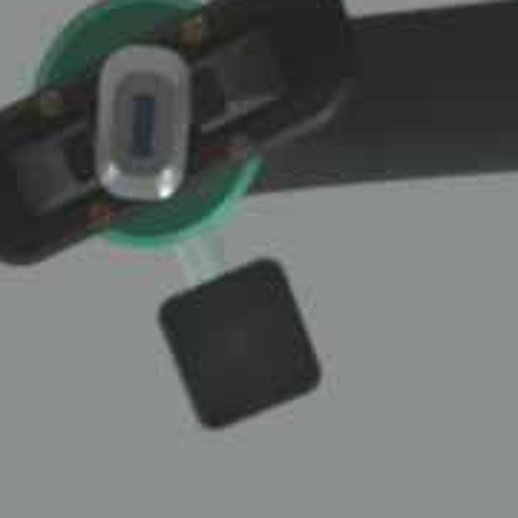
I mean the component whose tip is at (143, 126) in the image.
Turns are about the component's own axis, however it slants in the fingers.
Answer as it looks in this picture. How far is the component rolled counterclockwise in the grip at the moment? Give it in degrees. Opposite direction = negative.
-28.5
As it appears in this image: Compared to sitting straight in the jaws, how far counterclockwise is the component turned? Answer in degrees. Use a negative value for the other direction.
-28.5
